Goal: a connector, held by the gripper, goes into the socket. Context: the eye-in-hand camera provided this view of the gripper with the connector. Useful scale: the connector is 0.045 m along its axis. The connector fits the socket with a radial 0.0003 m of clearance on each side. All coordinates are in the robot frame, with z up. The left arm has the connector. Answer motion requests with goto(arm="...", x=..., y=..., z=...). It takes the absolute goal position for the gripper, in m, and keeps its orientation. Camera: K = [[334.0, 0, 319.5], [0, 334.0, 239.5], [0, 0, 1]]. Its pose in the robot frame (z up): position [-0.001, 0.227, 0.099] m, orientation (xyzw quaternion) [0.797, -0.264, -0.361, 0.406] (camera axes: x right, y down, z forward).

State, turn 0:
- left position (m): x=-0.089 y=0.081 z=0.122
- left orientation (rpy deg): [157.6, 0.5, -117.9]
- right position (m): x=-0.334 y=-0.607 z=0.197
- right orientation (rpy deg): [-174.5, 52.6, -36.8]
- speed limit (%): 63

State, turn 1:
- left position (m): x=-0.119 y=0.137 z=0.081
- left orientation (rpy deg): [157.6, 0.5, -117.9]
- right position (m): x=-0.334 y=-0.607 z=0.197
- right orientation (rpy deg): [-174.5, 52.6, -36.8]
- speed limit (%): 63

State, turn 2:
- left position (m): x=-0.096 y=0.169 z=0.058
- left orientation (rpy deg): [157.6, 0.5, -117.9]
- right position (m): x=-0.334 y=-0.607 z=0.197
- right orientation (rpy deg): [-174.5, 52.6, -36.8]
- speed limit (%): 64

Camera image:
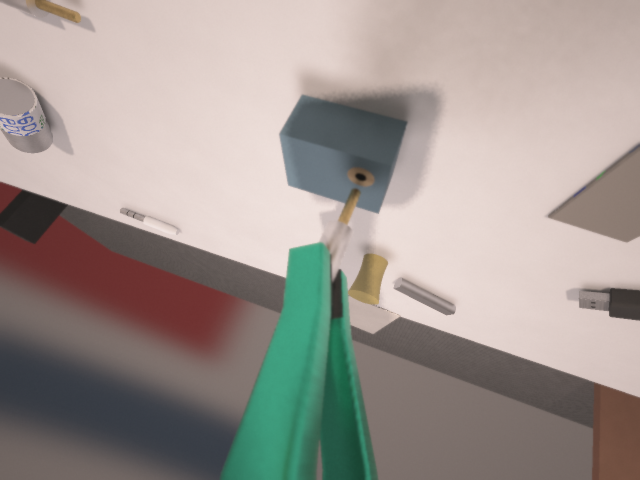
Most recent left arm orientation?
[157.6, 0.5, -117.9]
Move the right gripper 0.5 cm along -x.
goto(arm="right", x=-0.339, y=-0.607, z=0.197)
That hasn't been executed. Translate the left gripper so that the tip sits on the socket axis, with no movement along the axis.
goto(arm="left", x=-0.091, y=0.172, z=0.058)
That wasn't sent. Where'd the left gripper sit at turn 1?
x=-0.119 y=0.137 z=0.081
